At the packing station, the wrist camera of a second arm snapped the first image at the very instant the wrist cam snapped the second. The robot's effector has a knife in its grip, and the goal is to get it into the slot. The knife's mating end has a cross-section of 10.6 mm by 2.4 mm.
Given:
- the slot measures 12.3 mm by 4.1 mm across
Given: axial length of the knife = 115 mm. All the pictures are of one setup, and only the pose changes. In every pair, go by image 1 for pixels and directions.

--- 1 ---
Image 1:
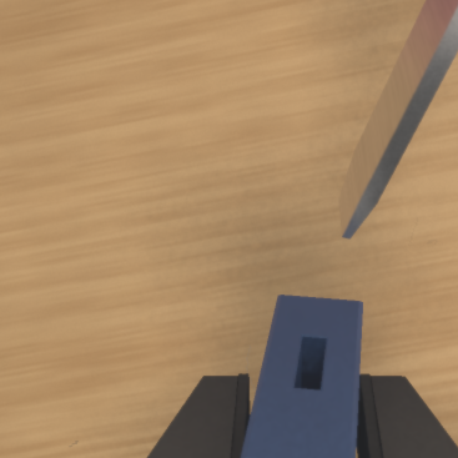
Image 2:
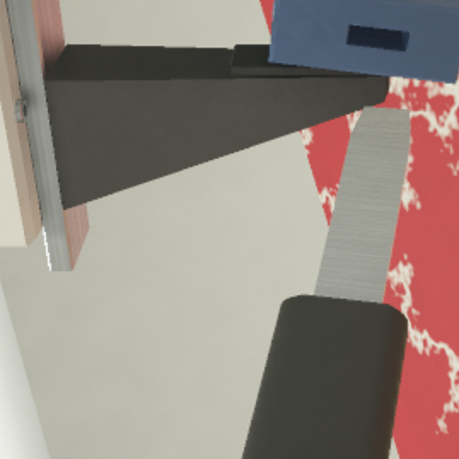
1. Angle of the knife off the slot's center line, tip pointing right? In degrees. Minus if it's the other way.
-18
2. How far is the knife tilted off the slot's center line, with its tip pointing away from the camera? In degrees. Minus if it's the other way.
10
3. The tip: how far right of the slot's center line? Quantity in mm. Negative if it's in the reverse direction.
4.0
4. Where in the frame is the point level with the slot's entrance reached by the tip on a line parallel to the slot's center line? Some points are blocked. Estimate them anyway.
[336, 360]

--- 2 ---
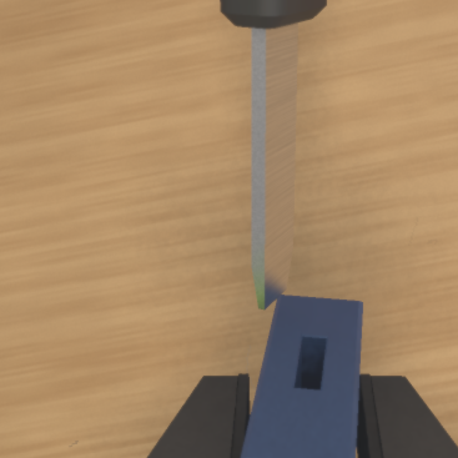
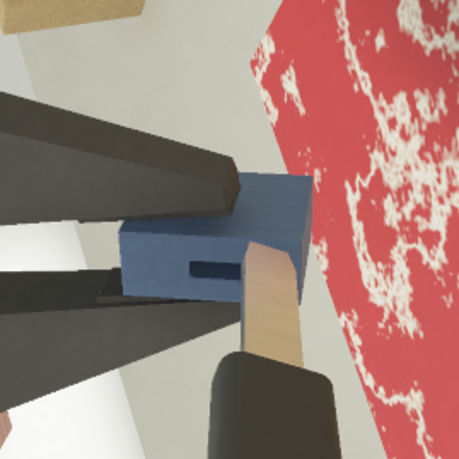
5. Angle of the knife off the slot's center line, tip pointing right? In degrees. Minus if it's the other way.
0
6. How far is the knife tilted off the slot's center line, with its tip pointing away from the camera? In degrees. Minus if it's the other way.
-7
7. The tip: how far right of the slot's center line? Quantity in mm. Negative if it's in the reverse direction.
-6.5
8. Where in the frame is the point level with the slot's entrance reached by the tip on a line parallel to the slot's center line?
[272, 314]
